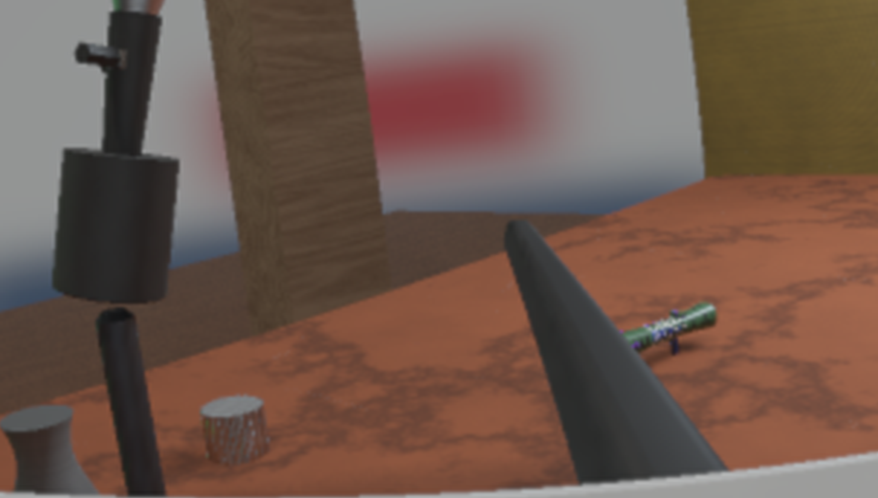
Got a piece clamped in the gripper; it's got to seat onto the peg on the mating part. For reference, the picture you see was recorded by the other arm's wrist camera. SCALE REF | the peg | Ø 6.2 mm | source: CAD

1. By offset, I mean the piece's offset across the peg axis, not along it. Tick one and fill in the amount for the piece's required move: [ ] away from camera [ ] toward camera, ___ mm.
Toward camera, 4 mm
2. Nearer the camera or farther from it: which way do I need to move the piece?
Nearer the camera.
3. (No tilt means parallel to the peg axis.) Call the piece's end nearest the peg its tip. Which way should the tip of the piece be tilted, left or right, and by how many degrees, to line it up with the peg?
Right, 14 degrees
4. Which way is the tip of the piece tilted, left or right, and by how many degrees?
Left, 14 degrees
